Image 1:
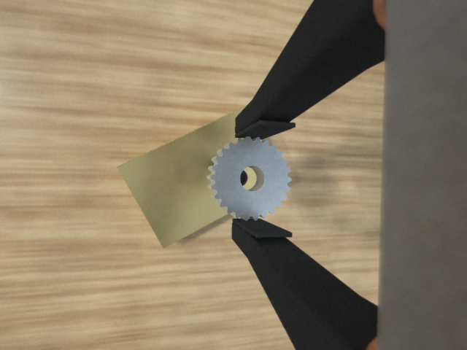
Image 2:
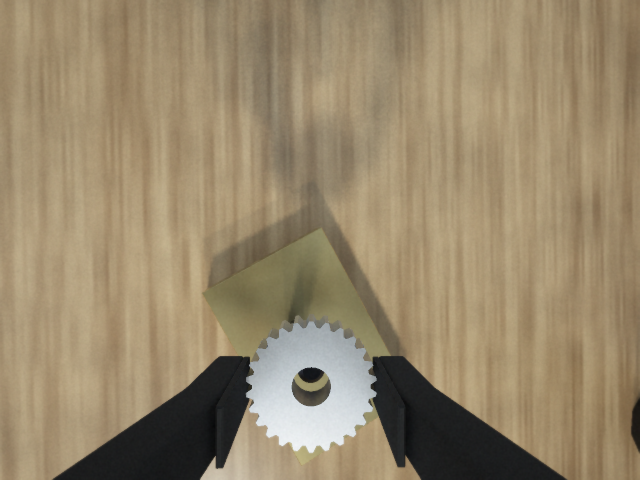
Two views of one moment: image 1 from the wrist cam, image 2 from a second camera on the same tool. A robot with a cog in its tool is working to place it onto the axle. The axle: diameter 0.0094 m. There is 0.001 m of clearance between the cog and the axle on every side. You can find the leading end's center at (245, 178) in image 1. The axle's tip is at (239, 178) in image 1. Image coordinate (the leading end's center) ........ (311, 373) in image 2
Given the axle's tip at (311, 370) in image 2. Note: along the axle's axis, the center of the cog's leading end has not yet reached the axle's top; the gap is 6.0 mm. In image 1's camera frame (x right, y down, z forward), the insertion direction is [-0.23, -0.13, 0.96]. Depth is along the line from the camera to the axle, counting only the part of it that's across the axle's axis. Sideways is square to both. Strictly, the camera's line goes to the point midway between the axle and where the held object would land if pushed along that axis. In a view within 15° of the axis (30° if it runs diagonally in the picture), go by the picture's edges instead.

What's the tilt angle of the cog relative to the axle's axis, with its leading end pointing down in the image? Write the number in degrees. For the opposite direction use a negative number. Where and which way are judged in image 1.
7
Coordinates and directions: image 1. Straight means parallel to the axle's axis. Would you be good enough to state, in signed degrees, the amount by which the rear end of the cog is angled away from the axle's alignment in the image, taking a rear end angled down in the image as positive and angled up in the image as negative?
-7°
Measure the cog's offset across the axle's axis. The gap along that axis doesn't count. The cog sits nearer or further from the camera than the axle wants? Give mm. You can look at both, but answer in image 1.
Further, 0.7 mm.
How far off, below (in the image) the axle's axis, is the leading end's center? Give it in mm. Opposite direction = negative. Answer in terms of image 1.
-1.4
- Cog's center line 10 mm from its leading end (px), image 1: (251, 178)
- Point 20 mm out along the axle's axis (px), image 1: (251, 184)
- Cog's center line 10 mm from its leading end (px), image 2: (311, 385)
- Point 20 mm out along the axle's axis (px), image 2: (321, 394)
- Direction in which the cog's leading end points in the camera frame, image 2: [-0.02, 0.00, 1.00]
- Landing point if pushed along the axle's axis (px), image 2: (309, 367)
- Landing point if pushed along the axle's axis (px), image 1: (242, 176)
